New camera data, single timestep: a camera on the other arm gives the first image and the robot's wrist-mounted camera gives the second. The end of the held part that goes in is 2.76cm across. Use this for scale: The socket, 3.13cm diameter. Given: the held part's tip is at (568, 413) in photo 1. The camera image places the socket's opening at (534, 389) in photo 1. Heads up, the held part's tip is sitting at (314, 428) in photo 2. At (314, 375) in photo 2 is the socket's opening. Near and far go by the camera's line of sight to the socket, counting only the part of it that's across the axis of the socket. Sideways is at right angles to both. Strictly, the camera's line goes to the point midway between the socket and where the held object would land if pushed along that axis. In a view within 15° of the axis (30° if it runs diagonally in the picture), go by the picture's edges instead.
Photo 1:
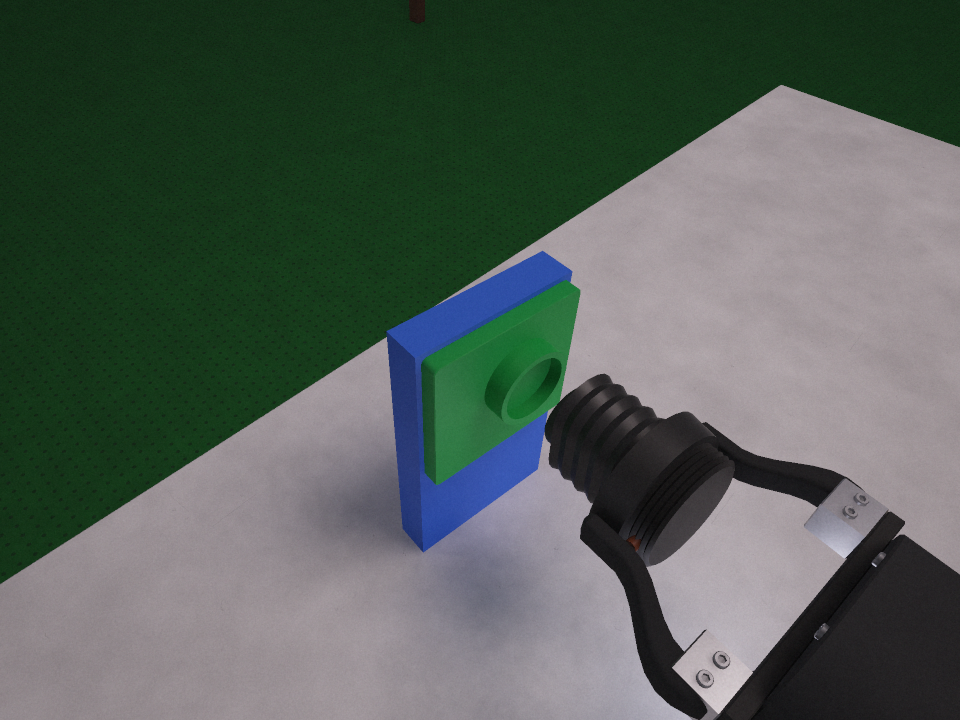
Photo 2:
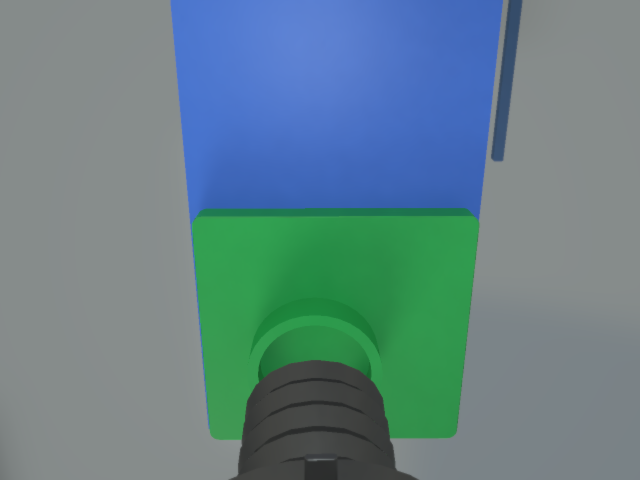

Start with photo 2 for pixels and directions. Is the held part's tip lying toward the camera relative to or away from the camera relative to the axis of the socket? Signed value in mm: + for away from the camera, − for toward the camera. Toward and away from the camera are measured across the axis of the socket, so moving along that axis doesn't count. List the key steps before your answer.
Photo 2: tip at (314, 428), socket at (314, 375)
Photo 1: tip at (568, 413), socket at (534, 389)
Let g be the gap along the axis, d the offset away from photo 2's camera, and s the offset to the right in photo 2
s ≈ 0.0 mm
In photo 2 it looks 12.5 mm out along the axis: 0.57 g + 0.82 d = 12.5
In photo 1 it looks 16.3 mm out along the axis: 0.9 g - 0.35 d - 0.25 s = 16.3
Solving: g = 18.9 mm, d = 2.1 mm
So: +2.1

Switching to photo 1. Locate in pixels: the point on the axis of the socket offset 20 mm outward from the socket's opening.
(569, 418)

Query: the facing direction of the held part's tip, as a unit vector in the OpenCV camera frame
[-0.63, -0.55, 0.55]

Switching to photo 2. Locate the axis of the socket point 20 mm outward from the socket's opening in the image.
(314, 424)

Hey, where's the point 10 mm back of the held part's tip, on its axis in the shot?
(315, 459)

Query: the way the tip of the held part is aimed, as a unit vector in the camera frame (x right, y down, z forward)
[-0.03, -0.38, 0.92]

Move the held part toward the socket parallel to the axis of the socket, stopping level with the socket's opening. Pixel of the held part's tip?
(314, 382)

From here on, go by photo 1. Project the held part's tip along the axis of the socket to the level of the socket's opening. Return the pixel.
(535, 385)
